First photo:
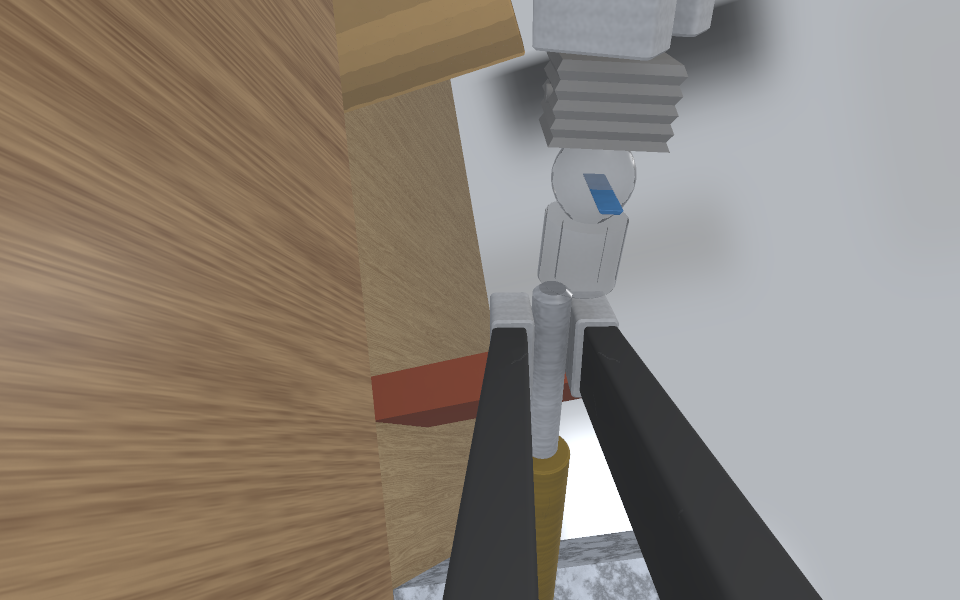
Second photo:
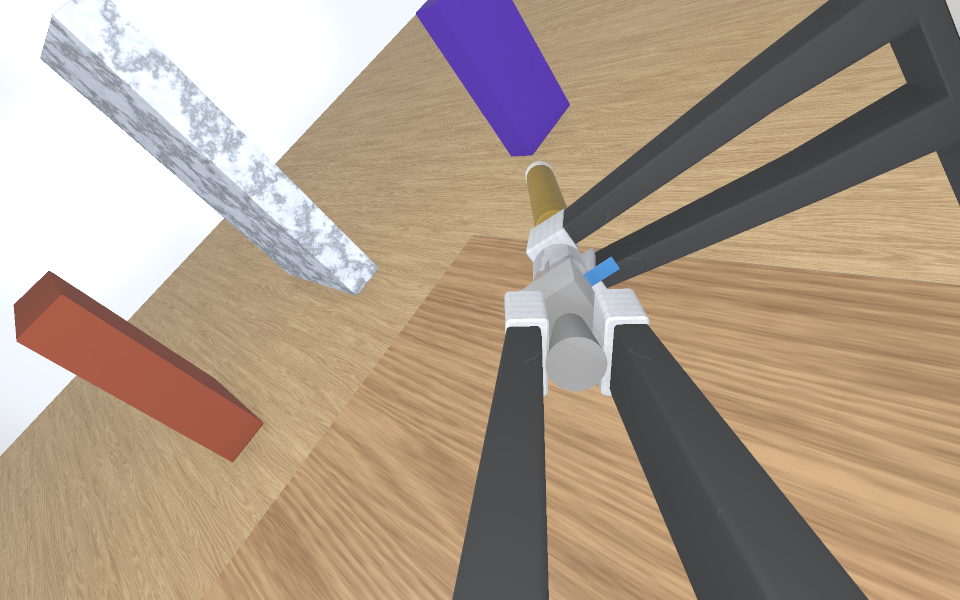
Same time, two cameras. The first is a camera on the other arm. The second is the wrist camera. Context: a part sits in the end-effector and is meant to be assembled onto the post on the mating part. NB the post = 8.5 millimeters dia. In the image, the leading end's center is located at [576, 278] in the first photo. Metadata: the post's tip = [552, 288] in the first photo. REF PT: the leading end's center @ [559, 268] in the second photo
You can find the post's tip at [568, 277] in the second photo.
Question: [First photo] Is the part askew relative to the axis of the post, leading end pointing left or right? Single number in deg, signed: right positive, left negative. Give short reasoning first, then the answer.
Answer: Leading end at [576, 278]
30 mm back along its center line: [599, 136]
If it were straight, that would be at [590, 136]
The difference has a component of 9.8 px right
At about 5.62 px/mm, that's 9.8 / 5.62 = 1.7 mm
Its rear end leans asin(1.7 / 30) = 3° that way, so its leading end points left
Answer: -3
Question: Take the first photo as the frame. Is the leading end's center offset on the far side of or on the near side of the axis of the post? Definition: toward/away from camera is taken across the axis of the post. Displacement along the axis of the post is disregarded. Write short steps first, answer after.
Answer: The first photo: leading end at [576, 278], post at [552, 288]
The second photo: leading end at [559, 268], post at [568, 277]
Let g be the gap along the axis, d the offset away from the first photo's camera, and s the offset to the right in the first photo
s ≈ 4.7 mm
In the first photo it looks 2.4 mm out along the axis: 0.84 g + 0.54 d - 0.01 s = 2.4
In the second photo it looks -2.0 mm across the axis (right is positive): -0.99 d - 0.15 s = -2.0
Solving: g = 2.1 mm, d = 1.3 mm
Answer: Far side
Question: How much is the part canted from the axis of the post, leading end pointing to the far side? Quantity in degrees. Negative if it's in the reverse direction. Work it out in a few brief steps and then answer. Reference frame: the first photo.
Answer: Leading end at [576, 278]
30 mm back along its center line: [599, 136]
If it were straight, that would be at [590, 136]
The difference has a component of 0.7 px to the far side
At about 1.74 px/mm, that's 0.7 / 1.74 = 0.4 mm
Its rear end leans asin(0.4 / 30) = 1° that way, so its leading end points to the near side
Answer: -1
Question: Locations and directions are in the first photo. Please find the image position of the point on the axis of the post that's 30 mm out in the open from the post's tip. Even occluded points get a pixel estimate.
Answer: [562, 149]
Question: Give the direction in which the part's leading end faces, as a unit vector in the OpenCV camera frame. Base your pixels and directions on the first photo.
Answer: [-0.05, 0.83, 0.55]
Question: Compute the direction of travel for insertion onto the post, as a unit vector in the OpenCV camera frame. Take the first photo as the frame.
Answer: [0.01, 0.83, 0.56]
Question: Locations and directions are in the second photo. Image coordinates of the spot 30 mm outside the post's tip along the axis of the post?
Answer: [580, 319]
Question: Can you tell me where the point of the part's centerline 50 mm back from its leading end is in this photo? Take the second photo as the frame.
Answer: [571, 338]
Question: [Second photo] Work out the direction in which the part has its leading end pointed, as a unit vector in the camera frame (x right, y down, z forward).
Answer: [0.07, -0.37, 0.93]
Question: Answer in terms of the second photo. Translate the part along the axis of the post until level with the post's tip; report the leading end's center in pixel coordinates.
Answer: [558, 266]
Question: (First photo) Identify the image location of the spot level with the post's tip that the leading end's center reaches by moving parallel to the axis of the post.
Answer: [575, 286]
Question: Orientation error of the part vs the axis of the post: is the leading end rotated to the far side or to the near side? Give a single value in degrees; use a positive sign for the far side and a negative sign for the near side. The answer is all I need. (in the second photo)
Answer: 3
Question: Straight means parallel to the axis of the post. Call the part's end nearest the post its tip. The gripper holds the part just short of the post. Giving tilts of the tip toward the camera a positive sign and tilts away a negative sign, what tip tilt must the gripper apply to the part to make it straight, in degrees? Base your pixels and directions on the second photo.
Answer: +3°
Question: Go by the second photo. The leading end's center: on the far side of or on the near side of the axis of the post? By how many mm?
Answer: Near side, 4.4 mm
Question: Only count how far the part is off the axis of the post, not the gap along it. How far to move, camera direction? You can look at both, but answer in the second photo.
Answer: 4.4 mm away from the camera.
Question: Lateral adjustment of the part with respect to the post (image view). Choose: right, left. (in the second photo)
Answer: Right
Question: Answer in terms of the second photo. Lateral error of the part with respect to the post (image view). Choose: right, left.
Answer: Left
